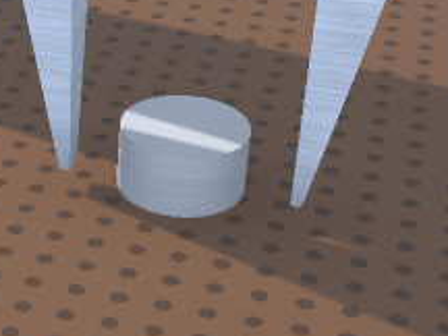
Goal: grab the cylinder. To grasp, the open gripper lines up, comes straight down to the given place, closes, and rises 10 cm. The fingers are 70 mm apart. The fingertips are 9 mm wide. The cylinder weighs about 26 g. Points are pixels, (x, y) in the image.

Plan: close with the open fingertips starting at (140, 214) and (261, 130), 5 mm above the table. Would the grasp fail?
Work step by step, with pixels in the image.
Way in: clear.
The fingers overlap it by 17 mm from their tips.
Width at the pads: 40 mm
Once gripped, the pads press on it head-on.
Weight: about 26 g
Center of mass: (182, 154), 6 mm horizontally from the middle of where it's gripped
The pads can hold that.
Answer: No
